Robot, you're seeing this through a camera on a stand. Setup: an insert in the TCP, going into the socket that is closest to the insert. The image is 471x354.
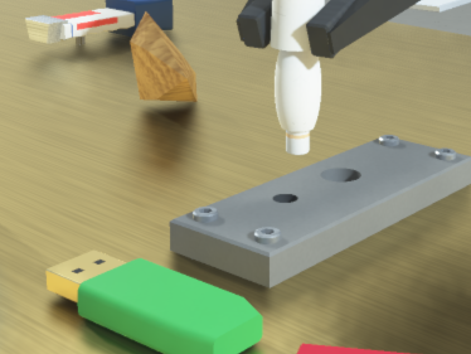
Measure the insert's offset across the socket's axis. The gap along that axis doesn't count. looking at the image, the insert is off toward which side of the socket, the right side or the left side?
the right side
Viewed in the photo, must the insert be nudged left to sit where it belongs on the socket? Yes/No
Yes
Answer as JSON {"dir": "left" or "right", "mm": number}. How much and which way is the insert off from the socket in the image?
{"dir": "right", "mm": 2.7}
